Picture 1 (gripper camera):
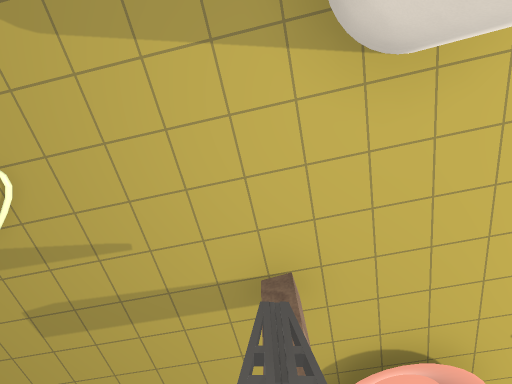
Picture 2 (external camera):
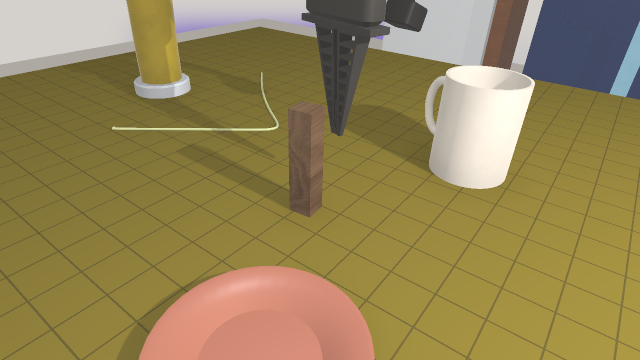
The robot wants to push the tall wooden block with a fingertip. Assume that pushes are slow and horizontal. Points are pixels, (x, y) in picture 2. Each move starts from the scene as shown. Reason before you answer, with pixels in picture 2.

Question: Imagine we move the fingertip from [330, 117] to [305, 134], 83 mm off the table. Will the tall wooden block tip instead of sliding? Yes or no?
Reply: Center of mass: [306, 161]
The push is 83 mm up, and the edge of the base is 11 mm past the center of mass.
Tipping takes table friction over about 0.1, and most tables have more.
Answer: Yes

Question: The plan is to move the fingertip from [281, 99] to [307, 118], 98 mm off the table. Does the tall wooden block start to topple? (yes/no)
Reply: Center of mass: [306, 161]
The push is 98 mm up, and the edge of the base is 14 mm past the center of mass.
Tipping takes table friction over about 0.1, and most tables have more.
Answer: yes
